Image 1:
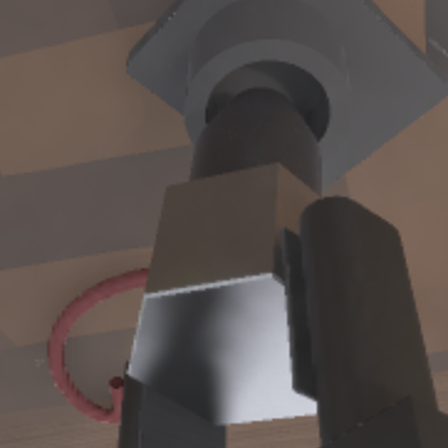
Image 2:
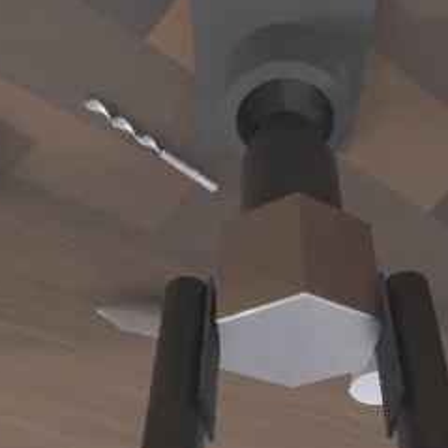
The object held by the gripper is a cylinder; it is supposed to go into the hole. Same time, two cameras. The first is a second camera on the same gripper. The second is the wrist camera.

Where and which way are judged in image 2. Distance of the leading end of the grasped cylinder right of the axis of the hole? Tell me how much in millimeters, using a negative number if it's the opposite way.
0
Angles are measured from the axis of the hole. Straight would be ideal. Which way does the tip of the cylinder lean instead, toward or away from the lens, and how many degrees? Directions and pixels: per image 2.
Toward the lens, 3°
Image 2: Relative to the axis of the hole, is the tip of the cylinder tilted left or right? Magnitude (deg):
1° left
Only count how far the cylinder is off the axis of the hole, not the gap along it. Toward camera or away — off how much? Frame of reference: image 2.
2 mm away from the camera.
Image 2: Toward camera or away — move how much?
2 mm toward the camera.
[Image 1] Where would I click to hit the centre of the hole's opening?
x=267, y=116
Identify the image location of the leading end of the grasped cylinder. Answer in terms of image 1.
x=260, y=118
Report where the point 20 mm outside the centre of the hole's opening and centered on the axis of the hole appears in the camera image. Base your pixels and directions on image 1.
x=268, y=165
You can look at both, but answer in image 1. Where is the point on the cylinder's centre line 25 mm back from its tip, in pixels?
x=255, y=179
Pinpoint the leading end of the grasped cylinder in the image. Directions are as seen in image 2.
x=286, y=133
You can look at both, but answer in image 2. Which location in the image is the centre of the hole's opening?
x=285, y=122
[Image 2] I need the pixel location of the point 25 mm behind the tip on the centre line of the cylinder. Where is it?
x=289, y=189
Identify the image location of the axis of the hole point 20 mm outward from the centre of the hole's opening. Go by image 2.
x=286, y=163
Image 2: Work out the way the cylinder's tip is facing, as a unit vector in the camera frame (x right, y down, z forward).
[-0.02, -0.82, 0.57]
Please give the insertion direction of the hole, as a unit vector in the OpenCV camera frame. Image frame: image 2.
[0.00, -0.79, 0.62]
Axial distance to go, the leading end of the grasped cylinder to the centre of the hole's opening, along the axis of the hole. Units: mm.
3 mm
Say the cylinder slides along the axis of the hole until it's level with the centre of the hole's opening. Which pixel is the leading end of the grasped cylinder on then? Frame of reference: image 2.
x=286, y=128
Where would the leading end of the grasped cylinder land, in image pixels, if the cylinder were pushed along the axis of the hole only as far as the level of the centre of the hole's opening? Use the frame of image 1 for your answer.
x=260, y=112
